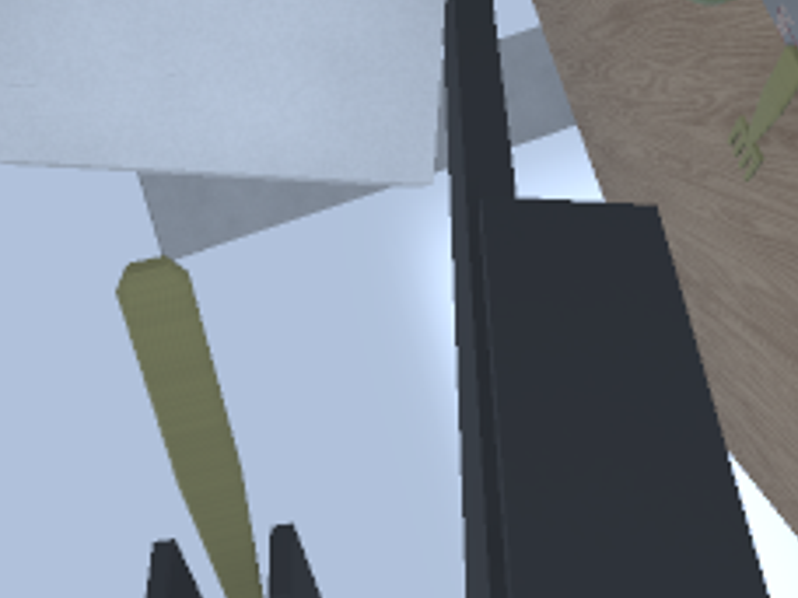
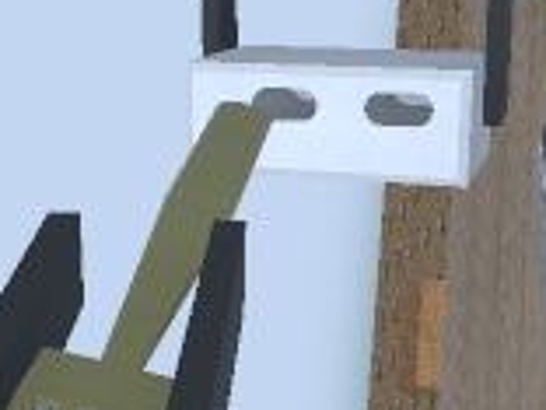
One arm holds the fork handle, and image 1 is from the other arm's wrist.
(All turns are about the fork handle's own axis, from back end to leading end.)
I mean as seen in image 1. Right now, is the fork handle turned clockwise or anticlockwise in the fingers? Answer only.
Anticlockwise
